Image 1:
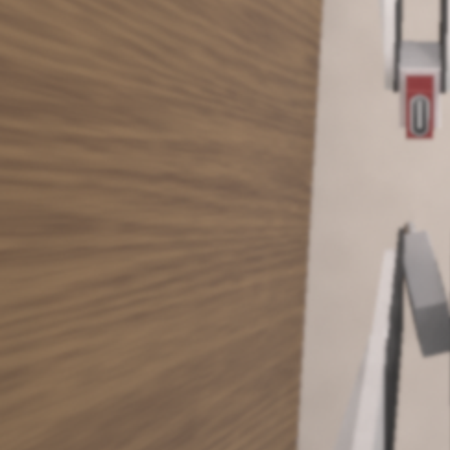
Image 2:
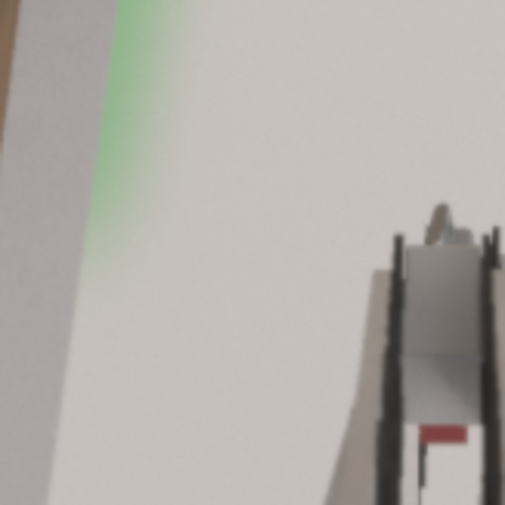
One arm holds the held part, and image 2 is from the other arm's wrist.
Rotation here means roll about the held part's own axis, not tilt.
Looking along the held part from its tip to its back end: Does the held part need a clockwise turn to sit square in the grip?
No
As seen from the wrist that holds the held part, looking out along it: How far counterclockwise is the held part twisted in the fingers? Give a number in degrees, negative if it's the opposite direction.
9
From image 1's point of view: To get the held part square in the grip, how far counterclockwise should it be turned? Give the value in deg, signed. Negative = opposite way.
-9
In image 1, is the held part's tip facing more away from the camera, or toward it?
Away
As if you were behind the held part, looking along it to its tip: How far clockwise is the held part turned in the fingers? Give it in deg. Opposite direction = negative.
-9
